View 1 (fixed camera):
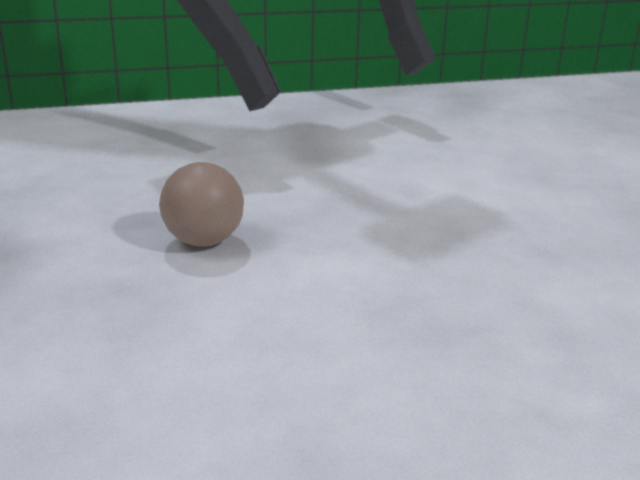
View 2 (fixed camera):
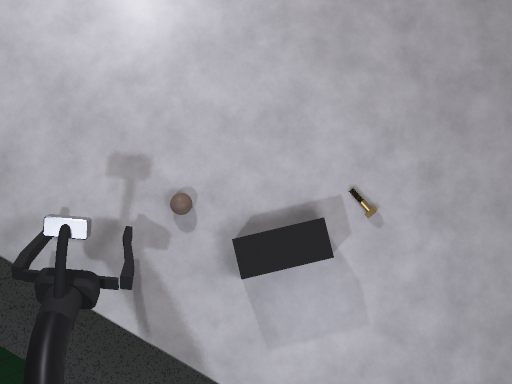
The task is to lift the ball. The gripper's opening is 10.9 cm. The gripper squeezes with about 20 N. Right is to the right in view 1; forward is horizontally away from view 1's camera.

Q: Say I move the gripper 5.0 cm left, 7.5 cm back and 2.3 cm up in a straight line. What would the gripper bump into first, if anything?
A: Nothing
